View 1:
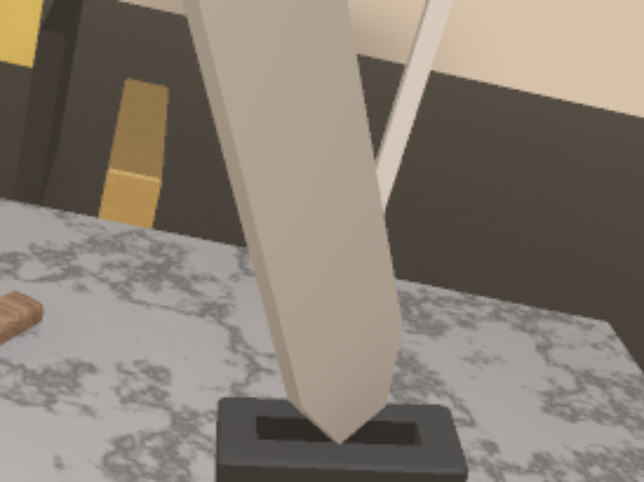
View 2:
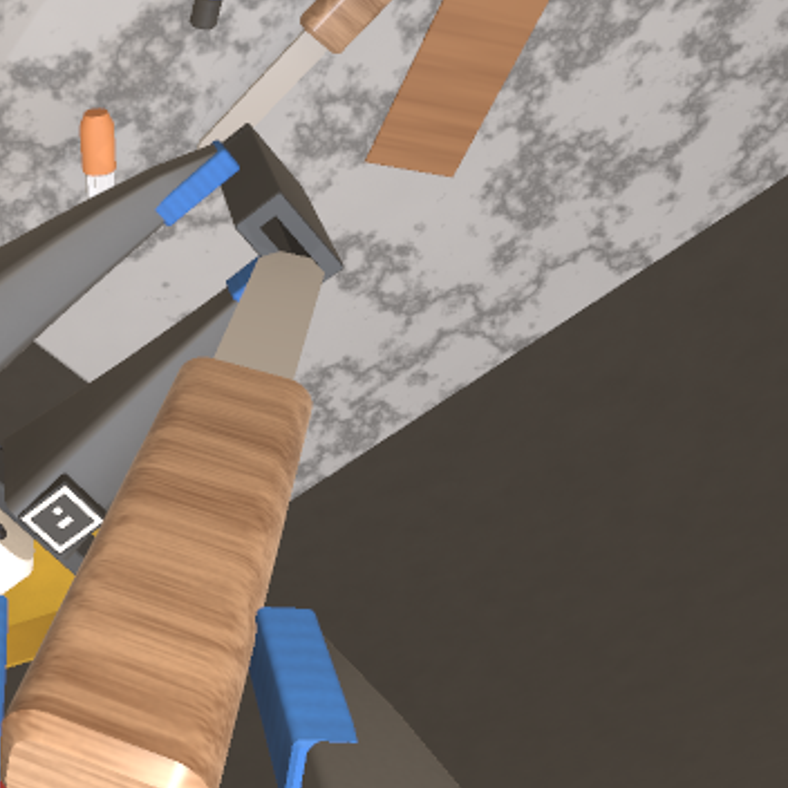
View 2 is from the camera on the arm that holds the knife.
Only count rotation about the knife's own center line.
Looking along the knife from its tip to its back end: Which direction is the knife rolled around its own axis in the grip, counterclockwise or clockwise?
Counterclockwise
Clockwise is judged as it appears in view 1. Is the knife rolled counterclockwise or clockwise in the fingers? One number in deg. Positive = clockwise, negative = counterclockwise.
6
